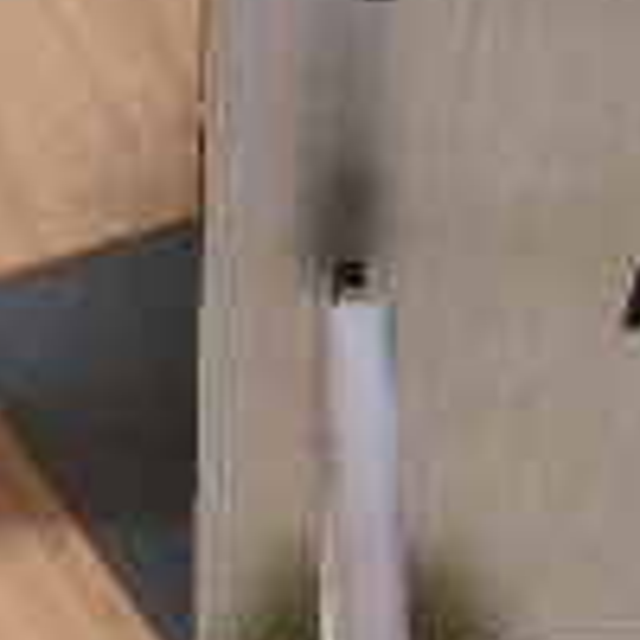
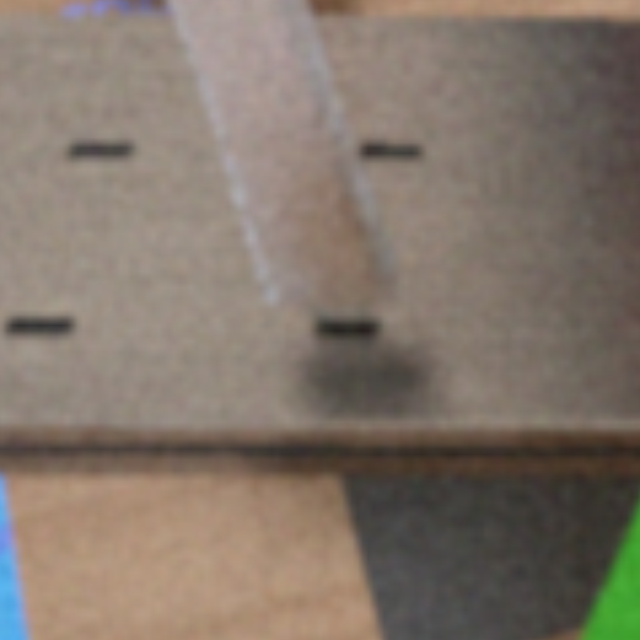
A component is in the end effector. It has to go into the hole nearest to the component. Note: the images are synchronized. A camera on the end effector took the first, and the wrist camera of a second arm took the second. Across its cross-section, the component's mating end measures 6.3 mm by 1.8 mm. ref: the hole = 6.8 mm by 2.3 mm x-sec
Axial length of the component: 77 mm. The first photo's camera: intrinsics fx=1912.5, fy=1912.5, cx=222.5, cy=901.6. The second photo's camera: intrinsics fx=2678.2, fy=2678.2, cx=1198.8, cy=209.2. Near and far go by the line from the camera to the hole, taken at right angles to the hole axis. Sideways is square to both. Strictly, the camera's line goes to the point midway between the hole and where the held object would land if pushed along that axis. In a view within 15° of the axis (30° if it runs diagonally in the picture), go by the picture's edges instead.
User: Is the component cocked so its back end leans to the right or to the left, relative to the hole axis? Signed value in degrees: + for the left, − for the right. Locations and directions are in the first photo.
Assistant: 0
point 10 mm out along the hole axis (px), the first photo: [352, 386]
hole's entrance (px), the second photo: [347, 327]
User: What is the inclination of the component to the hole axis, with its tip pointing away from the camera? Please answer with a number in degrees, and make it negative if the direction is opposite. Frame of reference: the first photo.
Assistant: 0
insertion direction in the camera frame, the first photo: [0.00, -0.89, 0.46]
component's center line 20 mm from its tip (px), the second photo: [300, 183]
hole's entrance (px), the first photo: [348, 294]
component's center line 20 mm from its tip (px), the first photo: [357, 505]
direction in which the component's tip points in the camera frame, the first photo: [0.00, -0.89, 0.46]
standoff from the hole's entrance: 2 mm
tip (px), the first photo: [348, 314]
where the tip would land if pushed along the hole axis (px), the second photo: [348, 327]
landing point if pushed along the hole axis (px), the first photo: [348, 295]
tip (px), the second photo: [344, 314]
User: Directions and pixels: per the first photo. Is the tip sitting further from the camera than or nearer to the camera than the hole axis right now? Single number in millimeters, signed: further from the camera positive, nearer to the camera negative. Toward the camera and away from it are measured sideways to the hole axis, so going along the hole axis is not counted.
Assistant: 0
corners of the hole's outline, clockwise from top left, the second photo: [315, 318], [382, 318], [378, 336], [311, 336]
